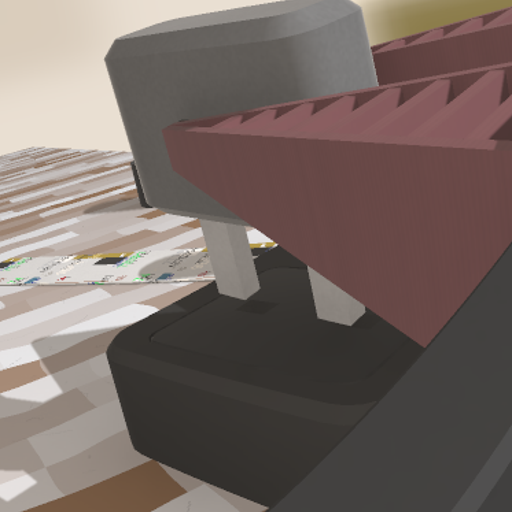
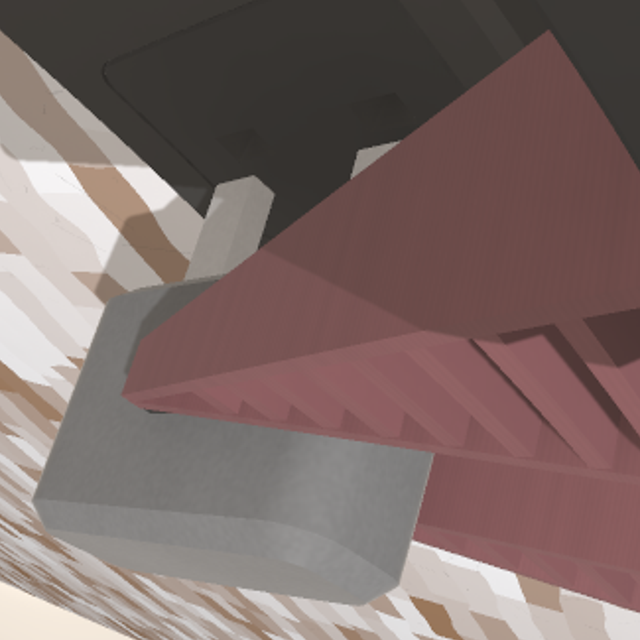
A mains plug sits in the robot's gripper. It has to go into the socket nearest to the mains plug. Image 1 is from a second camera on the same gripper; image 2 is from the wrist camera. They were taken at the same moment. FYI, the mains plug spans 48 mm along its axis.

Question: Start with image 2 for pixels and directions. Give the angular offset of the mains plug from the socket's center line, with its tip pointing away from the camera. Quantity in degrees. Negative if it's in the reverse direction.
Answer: -0.3
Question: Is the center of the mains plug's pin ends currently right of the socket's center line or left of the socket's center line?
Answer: right
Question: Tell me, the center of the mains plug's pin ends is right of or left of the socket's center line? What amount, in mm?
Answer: right, 2.6 mm
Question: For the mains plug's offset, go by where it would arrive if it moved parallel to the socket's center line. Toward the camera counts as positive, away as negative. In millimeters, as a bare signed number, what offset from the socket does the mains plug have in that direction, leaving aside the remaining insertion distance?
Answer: -2.2
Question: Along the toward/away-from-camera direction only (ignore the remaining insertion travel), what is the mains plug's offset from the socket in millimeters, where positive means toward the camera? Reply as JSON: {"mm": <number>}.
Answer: {"mm": -2.2}
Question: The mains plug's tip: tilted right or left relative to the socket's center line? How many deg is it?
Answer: left, 7.8 deg
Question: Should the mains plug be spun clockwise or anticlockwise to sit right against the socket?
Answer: anticlockwise
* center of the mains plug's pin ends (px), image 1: (288, 305)
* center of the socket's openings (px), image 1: (305, 313)
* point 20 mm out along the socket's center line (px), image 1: (283, 201)
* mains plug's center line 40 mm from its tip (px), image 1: (230, 69)
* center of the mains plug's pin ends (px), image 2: (315, 169)
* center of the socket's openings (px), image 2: (309, 130)
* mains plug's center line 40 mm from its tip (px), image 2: (214, 492)
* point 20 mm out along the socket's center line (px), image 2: (240, 266)
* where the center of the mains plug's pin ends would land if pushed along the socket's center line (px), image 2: (324, 150)
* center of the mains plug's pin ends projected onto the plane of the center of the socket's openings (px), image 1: (291, 322)
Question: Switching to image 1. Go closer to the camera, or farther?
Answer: Farther.
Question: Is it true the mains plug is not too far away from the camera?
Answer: Yes
